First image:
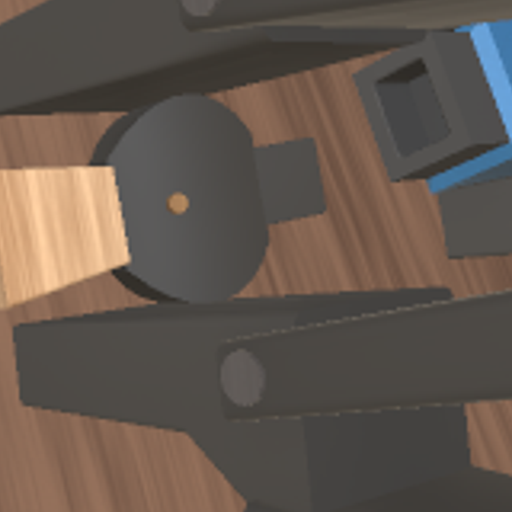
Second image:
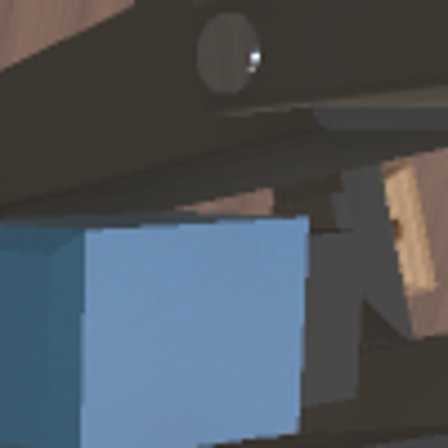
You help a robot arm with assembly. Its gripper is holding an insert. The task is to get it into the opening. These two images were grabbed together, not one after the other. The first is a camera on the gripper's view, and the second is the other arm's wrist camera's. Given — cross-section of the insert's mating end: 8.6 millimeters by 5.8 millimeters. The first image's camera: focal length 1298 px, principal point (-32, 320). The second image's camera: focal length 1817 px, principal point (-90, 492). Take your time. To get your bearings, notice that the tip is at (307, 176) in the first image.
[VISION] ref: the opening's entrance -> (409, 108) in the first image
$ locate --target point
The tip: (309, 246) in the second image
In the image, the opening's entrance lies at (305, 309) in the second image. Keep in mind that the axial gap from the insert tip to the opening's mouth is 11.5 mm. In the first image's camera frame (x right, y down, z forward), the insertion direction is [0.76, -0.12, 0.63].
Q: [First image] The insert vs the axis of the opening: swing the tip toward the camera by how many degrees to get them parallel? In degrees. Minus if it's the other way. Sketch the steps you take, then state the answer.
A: If it were straight, the insert would be seen about 35° from end-on
It's seen about 60° from end-on
Its tail end leans 60 - 35 = 25° away from the camera, so its tip points toward the camera
Answer: -25

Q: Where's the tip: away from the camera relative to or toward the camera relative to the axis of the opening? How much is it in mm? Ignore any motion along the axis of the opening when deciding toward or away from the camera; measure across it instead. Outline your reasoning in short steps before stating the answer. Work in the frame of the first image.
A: The first image: tip at (307, 176), opening at (409, 108)
The second image: tip at (309, 246), opening at (305, 309)
Let g be the gap along the axis, d the offset away from the first image's camera, and s the offset downward in the first image
s ≈ 6.9 mm
In the first image it looks 10.8 mm out along the axis: 0.52 g + 0.85 d - 0.04 s = 10.8
In the second image it looks 0.9 mm out along the axis: 0.58 g - 0.8 d - 0.14 s = 0.9
Solving: g = 11.5 mm, d = 6.0 mm
Answer: 6.0 mm away

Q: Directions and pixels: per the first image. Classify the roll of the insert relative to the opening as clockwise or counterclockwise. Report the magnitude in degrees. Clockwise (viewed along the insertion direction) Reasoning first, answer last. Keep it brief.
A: Across its tip, its midline runs from (301, 140) to (314, 212)
Matched to the opening, that would run from (297, 142) to (318, 210)
So it's rolled about 15° clockwise
Answer: 15° clockwise

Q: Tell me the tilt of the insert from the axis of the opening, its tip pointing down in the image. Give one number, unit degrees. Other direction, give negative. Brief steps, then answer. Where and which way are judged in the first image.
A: Tip at (307, 176)
30 mm back along its center line: (61, 225)
If it were straight, that would be at (125, 193)
The difference has a component of 32.1 px down in the image
At about 9.77 px/mm, that's 32.1 / 9.77 = 3.3 mm
Its tail end leans asin(3.3 / 30) = 6° that way, so its tip points up in the image
Answer: -6

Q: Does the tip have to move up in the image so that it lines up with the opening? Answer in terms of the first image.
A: yes

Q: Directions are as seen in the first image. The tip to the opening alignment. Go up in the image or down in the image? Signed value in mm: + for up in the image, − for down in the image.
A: +6.9

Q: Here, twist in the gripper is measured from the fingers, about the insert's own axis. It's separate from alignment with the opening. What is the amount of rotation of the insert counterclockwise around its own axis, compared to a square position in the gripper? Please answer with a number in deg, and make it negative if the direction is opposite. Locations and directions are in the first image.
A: -1
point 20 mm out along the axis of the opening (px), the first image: (305, 112)
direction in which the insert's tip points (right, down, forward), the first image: [0.95, -0.20, 0.25]
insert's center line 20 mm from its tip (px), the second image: (345, 240)
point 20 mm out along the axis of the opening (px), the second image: (433, 295)
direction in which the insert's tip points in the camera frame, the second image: [-0.38, 0.15, -0.91]
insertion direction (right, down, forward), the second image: [-0.73, 0.13, -0.67]
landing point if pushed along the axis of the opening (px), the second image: (231, 251)
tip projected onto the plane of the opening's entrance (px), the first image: (365, 171)
